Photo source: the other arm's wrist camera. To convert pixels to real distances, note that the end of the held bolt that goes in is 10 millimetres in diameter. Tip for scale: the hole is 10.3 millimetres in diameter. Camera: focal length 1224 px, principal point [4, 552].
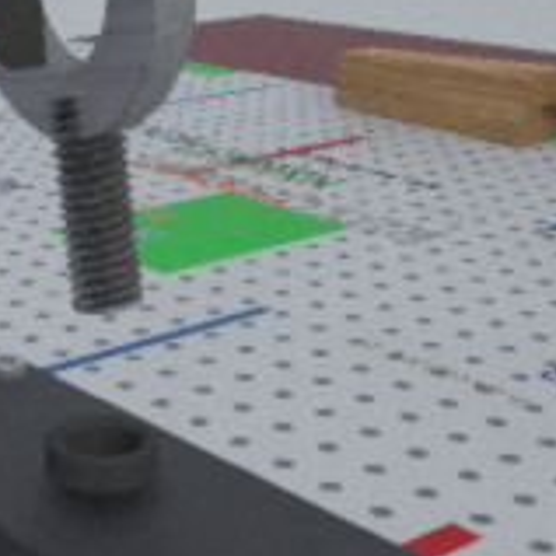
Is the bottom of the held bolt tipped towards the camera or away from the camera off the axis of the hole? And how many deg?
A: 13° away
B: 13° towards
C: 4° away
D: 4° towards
D

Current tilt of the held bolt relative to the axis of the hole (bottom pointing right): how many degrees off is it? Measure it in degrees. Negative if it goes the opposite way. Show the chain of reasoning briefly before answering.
Bottom at [108, 304]
30 mm back along its center line: [80, 66]
If it were straight, that would be at [113, 65]
The difference has a component of 33.6 px left
At about 8.22 px/mm, that's 33.6 / 8.22 = 4.1 mm
Its upper end leans asin(4.1 / 30) = 8° that way, so its bottom points right
Answer: 8

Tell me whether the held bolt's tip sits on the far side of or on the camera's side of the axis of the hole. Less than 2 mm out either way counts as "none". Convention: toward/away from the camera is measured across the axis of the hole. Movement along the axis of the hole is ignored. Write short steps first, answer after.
Bottom at [108, 304], hole at [102, 436]
Gap along the axis ≈ 13.1 mm
Pushed straight in, it lands at [106, 395]
Its miss has a component of 40.7 px away from the camera
Scale that way ≈ 3.06 px/mm
Offset = 40.7 / 3.06 = 13.3 mm
Answer: Far side

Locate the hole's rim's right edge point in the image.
[142, 436]

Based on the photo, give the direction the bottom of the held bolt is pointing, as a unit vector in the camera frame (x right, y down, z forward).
[0.15, 0.89, 0.43]
